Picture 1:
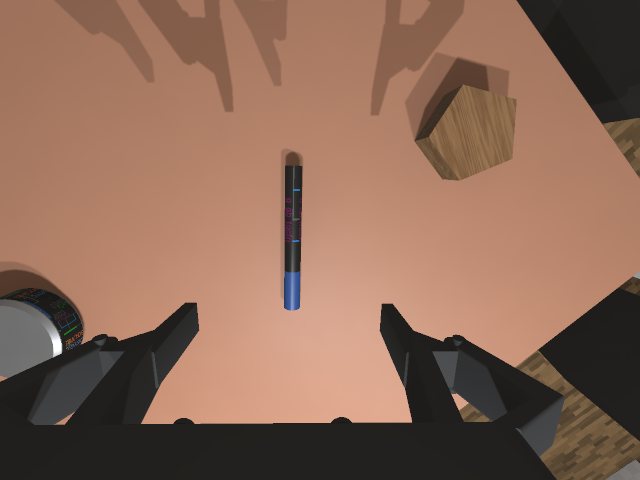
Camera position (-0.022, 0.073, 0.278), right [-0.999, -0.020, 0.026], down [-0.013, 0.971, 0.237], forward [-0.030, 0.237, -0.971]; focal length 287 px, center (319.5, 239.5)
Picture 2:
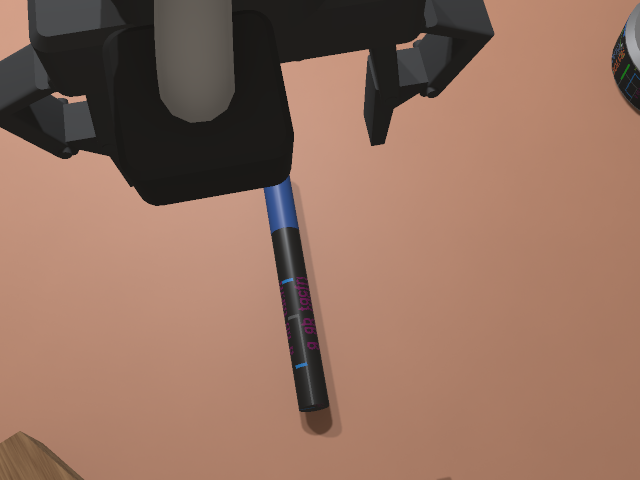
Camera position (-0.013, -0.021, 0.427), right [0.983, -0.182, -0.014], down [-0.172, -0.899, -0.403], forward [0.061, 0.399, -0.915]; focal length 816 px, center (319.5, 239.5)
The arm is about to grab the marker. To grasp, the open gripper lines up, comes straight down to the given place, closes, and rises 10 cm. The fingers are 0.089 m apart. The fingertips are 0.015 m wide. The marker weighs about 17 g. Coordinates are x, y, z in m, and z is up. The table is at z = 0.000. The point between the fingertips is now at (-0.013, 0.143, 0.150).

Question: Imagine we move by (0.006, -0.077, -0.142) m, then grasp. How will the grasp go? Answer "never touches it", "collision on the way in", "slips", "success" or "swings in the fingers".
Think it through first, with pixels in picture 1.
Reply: Open fingertips: (245, 161) and (343, 162)
Their height above the table: 0.008 m
Way in: clear.
The fingers overlap it by 0.008 m from their tips.
Width at the pads: 0.015 m
Once gripped, the pads press on it about 5° from head-on.
Weight: about 17 g
Center of mass: (292, 240), 0.069 m horizontally from the middle of where it's gripped
The pads can hold that.
Answer: success

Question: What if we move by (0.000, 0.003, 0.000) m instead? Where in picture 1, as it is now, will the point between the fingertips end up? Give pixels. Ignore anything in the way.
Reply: (290, 322)

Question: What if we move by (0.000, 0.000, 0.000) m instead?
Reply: (290, 316)

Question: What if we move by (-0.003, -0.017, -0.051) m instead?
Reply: (300, 253)

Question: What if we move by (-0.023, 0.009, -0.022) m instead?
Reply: (333, 312)
